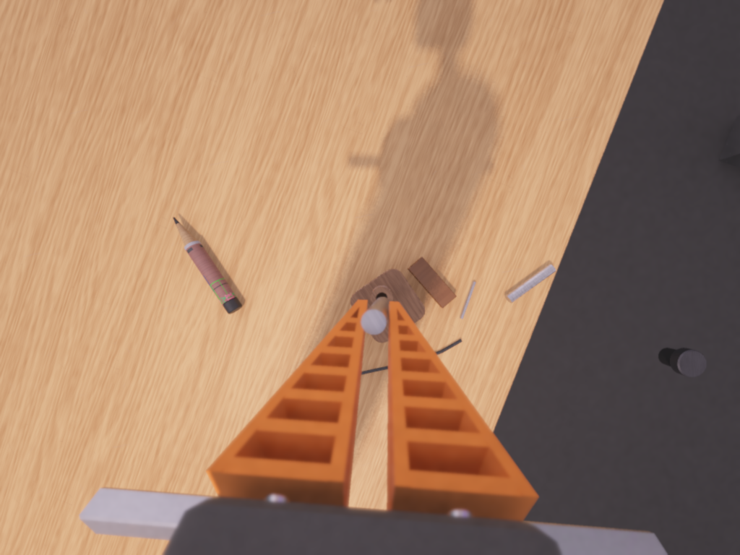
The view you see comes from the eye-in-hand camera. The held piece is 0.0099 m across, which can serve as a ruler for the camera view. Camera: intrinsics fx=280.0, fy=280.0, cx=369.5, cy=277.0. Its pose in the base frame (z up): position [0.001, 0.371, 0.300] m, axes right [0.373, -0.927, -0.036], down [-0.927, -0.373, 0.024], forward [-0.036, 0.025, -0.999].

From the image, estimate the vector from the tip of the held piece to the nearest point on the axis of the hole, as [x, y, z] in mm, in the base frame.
[-4.2, -1.8, 0.0]
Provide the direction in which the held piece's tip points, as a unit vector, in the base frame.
[0.03, -0.07, -1.00]
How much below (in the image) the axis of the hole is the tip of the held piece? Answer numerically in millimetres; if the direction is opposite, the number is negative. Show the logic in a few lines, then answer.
Tip at [382, 305], hole at [381, 298]
Gap along the axis ≈ 88.7 mm
Pushed straight in, it lands at [381, 293]
Its miss has a component of 5.1 px toward the top of the picture
Scale that way ≈ 1.11 px/mm
Offset = 5.1 / 1.11 = 4.6 mm
Answer: -4.6
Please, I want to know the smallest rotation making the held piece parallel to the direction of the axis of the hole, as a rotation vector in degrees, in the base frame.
[4, 2, 0]
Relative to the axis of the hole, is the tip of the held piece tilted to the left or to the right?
Right
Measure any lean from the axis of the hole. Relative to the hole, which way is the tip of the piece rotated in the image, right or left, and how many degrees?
Right, 4 degrees
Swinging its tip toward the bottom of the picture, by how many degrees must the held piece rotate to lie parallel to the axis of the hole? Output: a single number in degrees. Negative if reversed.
0
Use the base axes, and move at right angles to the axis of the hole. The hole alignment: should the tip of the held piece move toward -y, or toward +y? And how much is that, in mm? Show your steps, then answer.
Move to the right ≈ 0.1 mm, along [0.37, -0.93, 0.00]
Move toward the bottom of the picture ≈ 4.6 mm, along [-0.93, -0.37, 0.00]
y: 0.1 × -0.93 + 4.6 × -0.37 = -1.8 mm
Answer: 1.8 mm -y
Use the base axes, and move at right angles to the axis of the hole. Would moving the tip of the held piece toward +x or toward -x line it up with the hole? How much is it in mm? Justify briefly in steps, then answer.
Move to the right ≈ 0.1 mm, along [0.37, -0.93, 0.00]
Move toward the bottom of the picture ≈ 4.6 mm, along [-0.93, -0.37, 0.00]
x: 0.1 × 0.37 + 4.6 × -0.93 = -4.2 mm
Answer: 4.2 mm -x
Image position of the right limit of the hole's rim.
[387, 298]
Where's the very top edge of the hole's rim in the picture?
[381, 292]
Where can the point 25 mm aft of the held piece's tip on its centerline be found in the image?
[379, 311]
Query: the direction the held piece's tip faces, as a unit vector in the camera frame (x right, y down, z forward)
[0.11, -0.02, 0.99]
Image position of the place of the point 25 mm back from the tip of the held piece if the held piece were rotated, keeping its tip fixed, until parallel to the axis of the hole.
[383, 311]
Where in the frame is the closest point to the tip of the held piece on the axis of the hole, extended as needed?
[382, 313]
